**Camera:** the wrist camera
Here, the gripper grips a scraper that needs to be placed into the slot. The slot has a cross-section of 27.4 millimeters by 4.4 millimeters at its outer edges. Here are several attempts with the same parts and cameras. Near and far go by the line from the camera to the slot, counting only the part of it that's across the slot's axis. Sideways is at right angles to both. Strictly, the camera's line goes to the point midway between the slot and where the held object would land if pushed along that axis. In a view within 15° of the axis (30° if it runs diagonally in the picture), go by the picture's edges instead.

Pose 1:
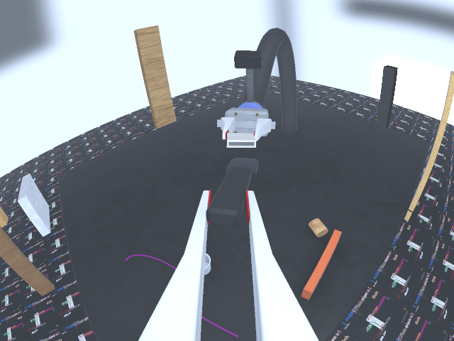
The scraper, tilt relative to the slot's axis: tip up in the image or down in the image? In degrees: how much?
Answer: 0°
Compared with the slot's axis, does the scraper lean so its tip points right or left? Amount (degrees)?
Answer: right, 11°
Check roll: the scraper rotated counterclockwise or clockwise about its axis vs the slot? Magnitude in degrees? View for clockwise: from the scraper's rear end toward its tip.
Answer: 0°
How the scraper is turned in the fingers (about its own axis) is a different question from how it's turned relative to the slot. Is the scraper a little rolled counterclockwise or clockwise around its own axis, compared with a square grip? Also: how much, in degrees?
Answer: 0°
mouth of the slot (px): (241, 144)
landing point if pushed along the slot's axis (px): (243, 149)
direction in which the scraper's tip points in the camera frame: [0.17, -0.32, 0.93]

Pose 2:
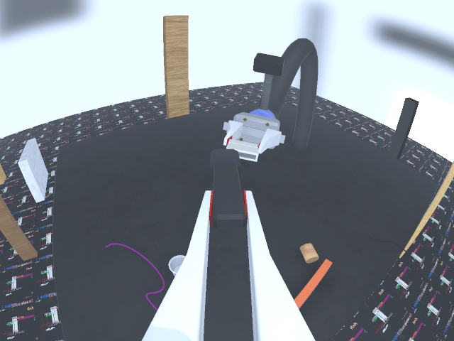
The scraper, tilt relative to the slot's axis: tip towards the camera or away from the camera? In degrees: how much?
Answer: towards, 5°
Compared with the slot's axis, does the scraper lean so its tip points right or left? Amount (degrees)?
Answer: left, 9°
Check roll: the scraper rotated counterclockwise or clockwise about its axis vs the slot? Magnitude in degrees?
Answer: counterclockwise, 10°
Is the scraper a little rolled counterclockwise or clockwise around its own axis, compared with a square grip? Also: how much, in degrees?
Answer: 0°
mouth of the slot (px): (241, 154)
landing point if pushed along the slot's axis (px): (224, 148)
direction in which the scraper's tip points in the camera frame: [-0.06, -0.43, 0.90]

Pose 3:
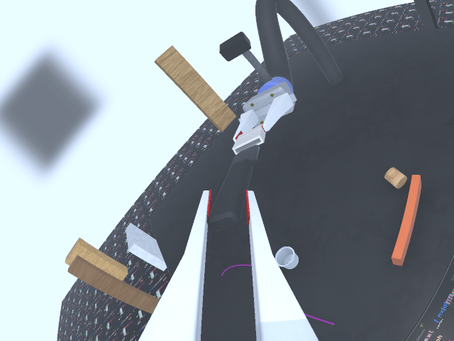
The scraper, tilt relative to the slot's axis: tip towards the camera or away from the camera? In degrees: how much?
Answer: 0°
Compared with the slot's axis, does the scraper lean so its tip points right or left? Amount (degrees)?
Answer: 0°
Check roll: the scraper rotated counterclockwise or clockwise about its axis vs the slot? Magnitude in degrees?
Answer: clockwise, 1°
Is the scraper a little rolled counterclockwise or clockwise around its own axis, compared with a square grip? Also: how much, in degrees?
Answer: counterclockwise, 30°
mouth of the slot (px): (247, 145)
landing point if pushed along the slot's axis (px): (249, 144)
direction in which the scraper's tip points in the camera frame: [0.18, -0.44, 0.88]

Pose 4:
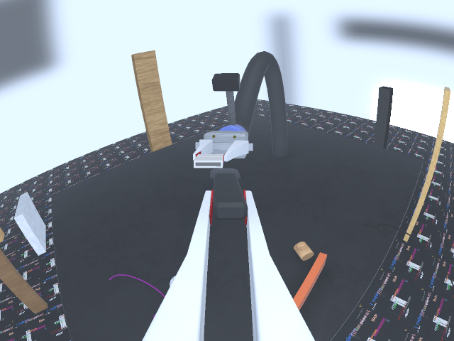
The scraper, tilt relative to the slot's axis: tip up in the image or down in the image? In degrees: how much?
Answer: down, 1°
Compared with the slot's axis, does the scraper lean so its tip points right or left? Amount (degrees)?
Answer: left, 3°
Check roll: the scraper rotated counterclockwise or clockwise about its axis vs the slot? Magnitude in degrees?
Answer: 0°
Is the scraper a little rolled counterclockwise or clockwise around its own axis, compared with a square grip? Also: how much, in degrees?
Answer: 0°
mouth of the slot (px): (208, 164)
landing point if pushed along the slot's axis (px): (224, 163)
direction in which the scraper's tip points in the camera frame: [-0.07, -0.20, 0.98]

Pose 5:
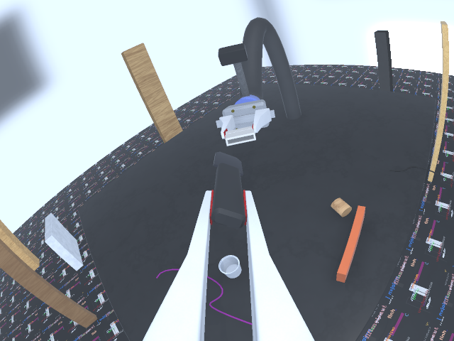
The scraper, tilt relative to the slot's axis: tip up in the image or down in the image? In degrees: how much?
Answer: up, 2°
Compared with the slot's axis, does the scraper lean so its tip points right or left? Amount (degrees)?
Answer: 0°
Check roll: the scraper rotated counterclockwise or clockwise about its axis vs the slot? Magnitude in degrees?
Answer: clockwise, 33°
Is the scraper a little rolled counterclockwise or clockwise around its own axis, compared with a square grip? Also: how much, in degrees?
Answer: clockwise, 20°
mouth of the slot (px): (240, 139)
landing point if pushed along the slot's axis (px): (228, 148)
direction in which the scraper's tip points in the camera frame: [-0.02, -0.36, 0.93]

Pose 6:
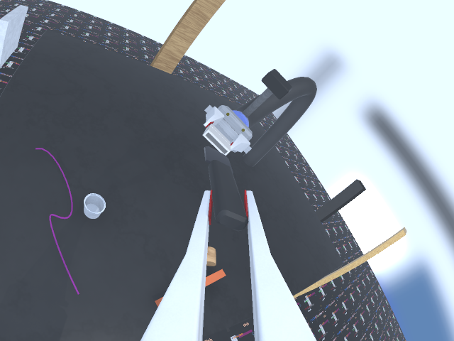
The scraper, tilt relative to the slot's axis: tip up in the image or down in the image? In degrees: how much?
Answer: up, 5°
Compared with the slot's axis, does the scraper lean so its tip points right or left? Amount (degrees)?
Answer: left, 8°
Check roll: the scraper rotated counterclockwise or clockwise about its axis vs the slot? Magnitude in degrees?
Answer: counterclockwise, 14°
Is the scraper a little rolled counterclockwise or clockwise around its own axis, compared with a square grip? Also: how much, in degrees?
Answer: clockwise, 31°
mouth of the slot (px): (216, 143)
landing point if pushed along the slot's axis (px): (216, 146)
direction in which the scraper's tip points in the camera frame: [-0.15, -0.42, 0.90]

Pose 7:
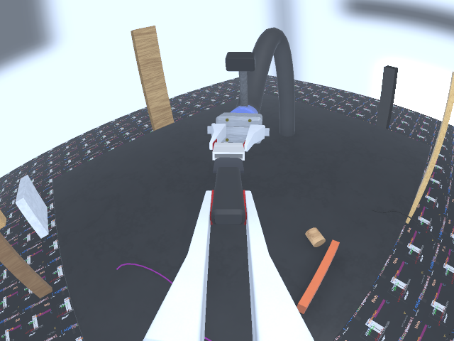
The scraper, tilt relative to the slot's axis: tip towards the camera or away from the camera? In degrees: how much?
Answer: 0°
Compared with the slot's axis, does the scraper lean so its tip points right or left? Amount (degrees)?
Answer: 0°
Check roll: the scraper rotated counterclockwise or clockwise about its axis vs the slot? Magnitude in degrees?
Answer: 0°
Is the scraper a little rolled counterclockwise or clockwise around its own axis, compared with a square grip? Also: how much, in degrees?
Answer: 0°
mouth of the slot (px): (228, 156)
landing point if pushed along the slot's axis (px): (228, 156)
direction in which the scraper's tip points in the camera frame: [-0.02, -0.33, 0.94]

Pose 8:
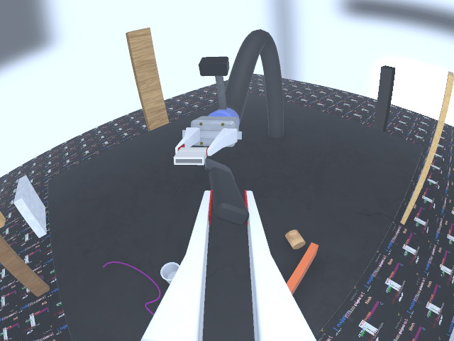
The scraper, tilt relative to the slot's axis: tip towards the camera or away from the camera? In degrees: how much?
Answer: away, 5°
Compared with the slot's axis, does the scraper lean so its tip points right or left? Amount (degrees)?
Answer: left, 6°
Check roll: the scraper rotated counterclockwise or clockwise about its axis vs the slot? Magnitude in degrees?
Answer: clockwise, 24°
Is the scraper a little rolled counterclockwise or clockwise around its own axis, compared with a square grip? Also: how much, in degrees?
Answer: clockwise, 24°
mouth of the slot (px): (188, 161)
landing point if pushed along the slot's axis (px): (217, 158)
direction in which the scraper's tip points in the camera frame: [-0.14, -0.28, 0.95]
